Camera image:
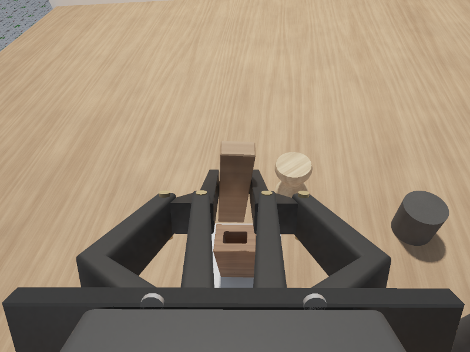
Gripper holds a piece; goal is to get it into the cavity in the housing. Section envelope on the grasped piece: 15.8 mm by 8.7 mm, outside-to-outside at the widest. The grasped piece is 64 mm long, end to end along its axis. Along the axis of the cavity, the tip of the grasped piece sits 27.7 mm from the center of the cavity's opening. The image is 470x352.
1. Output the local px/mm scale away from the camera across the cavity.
1.3
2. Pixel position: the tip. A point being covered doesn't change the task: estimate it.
(231, 216)
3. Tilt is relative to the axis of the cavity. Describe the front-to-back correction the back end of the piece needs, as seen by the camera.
Leaning away from the camera
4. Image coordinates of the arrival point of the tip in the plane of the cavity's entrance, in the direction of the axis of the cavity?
(235, 238)
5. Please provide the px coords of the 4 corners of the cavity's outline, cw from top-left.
(223, 231), (247, 231), (246, 243), (222, 243)
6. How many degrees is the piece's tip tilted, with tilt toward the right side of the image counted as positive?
-8°
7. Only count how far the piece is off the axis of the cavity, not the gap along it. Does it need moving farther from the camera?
Yes.
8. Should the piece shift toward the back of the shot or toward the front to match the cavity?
Toward the back
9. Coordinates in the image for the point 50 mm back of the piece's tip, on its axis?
(236, 166)
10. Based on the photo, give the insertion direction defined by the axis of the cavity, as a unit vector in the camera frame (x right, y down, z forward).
[0.09, 0.65, 0.75]
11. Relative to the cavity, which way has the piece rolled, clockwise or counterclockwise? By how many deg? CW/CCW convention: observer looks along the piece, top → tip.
Counterclockwise, 3 deg
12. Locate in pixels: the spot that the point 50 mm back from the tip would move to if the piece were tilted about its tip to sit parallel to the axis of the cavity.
(221, 160)
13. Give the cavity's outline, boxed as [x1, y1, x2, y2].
[222, 231, 247, 243]
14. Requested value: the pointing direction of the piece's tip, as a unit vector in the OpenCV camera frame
[-0.06, 0.59, 0.81]
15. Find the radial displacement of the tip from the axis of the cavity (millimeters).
1.2 mm
